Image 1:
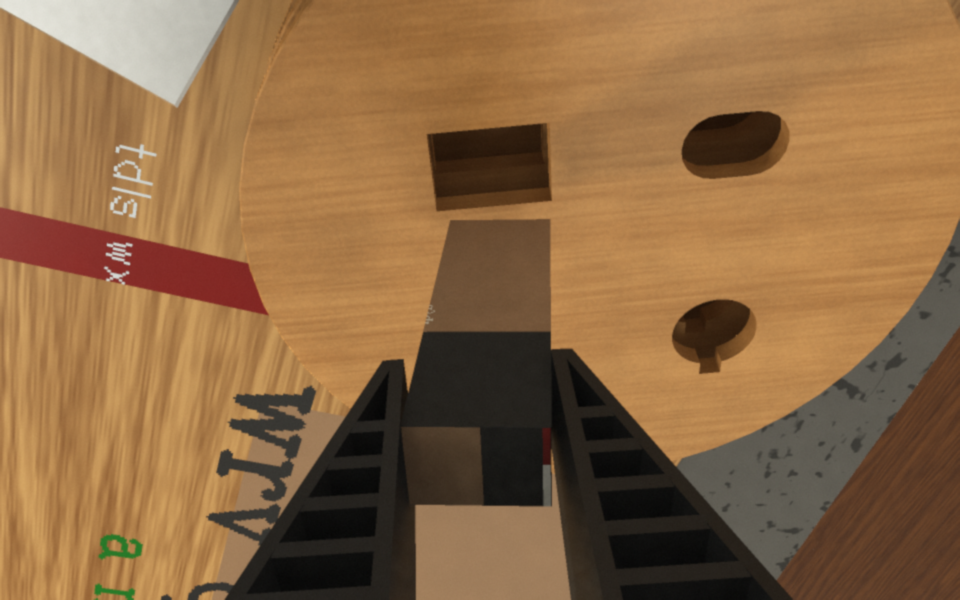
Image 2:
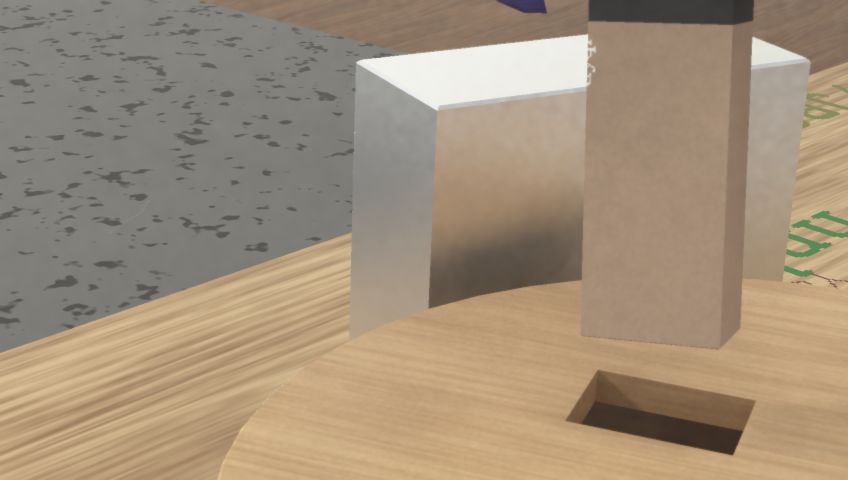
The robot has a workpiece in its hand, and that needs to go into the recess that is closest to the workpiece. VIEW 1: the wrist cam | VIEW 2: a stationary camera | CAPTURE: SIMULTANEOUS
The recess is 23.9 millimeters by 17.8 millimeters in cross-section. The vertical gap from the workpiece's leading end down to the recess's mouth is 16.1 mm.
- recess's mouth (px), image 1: [491, 168]
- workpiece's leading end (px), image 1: [501, 250]
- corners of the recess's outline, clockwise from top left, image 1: [426, 134], [549, 122], [552, 200], [436, 211]
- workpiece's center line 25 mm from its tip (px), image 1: [494, 313]
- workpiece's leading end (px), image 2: [661, 332]
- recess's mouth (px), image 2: [662, 410]
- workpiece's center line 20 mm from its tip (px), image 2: [666, 186]
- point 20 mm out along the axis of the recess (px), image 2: [675, 282]
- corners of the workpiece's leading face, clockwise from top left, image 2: [580, 336], [607, 317], [740, 329], [719, 349]
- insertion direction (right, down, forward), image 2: [-0.04, 0.93, 0.37]
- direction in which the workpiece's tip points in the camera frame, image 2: [-0.01, 0.98, 0.17]
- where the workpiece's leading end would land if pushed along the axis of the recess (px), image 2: [650, 437]
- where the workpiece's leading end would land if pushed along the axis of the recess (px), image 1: [495, 205]
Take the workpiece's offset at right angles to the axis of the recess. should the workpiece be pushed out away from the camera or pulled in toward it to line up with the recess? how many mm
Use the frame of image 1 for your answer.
pulled in toward the camera, 8.7 mm
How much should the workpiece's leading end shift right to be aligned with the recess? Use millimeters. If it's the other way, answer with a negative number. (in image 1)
-0.1
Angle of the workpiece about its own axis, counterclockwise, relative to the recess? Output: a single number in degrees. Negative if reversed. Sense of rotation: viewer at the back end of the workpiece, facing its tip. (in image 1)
-2.0
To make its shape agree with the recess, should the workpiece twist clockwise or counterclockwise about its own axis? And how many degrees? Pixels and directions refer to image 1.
counterclockwise, 2.0°
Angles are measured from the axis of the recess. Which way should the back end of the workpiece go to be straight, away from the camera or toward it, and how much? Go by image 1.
Away from the camera, 10.9 degrees.
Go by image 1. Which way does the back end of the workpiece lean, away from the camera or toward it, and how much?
Toward the camera, 10.9 degrees.
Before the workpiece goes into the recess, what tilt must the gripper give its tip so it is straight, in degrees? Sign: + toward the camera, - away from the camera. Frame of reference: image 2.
-11.5°
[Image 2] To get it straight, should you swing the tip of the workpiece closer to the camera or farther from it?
farther
